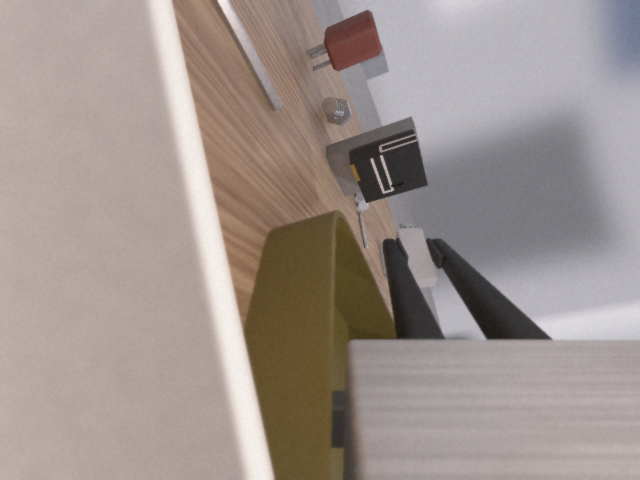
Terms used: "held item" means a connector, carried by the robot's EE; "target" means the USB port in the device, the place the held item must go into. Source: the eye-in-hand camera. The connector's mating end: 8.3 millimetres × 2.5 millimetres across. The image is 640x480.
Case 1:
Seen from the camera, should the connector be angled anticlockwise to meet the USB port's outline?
Yes
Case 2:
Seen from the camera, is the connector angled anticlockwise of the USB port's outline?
No
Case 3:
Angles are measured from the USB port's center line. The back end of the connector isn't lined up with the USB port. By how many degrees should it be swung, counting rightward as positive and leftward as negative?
-3°
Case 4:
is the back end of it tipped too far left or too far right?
right
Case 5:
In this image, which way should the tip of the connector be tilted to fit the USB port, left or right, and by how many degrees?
Right, 3 degrees
